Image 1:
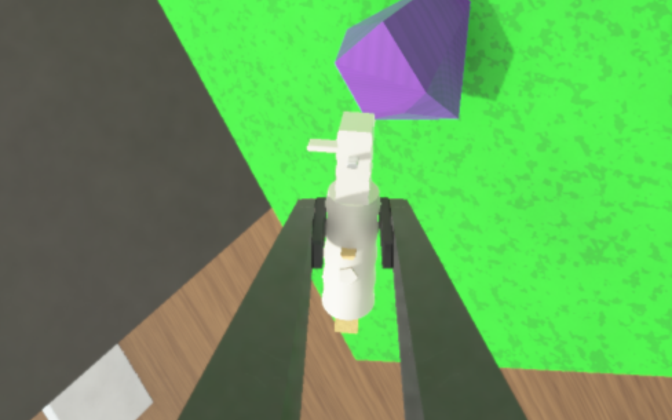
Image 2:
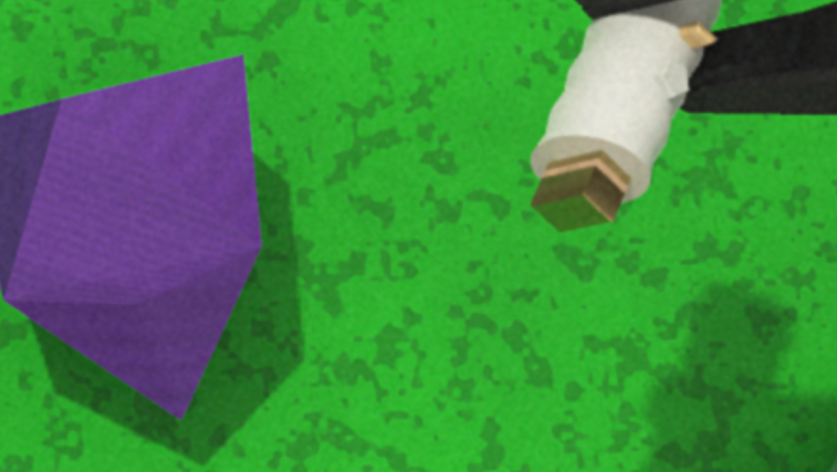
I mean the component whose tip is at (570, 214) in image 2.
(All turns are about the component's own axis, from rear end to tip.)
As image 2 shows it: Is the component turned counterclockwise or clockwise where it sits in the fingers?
counterclockwise
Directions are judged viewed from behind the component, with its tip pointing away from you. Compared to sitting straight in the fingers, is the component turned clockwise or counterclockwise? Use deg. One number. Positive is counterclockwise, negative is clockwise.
-5
